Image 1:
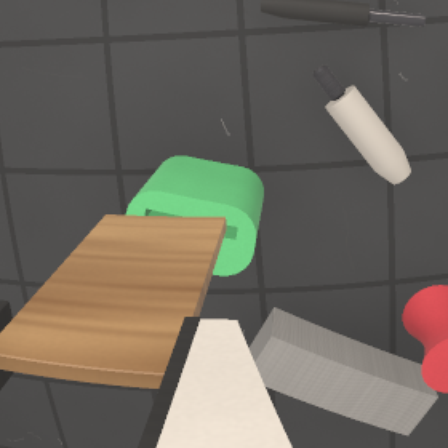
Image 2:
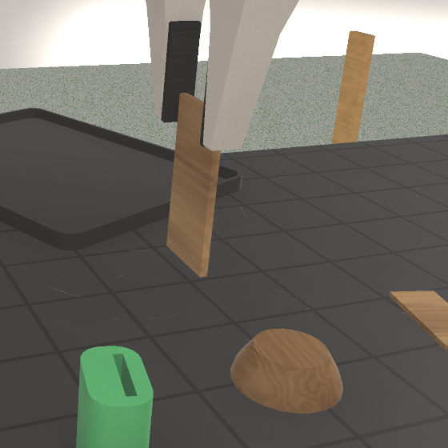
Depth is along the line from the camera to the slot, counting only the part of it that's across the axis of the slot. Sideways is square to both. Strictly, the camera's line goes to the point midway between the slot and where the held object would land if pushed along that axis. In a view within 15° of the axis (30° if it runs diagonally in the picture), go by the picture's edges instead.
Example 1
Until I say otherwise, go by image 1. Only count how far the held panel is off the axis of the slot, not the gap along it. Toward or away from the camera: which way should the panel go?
Away from the camera
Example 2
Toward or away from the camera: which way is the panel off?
Toward the camera
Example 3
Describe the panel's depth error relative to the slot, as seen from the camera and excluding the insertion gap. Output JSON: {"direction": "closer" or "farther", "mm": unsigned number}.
{"direction": "closer", "mm": 16.6}
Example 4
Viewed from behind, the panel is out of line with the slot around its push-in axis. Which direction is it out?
Counterclockwise
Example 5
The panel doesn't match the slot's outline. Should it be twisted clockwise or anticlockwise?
clockwise
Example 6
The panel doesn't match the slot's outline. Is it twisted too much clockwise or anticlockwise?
anticlockwise
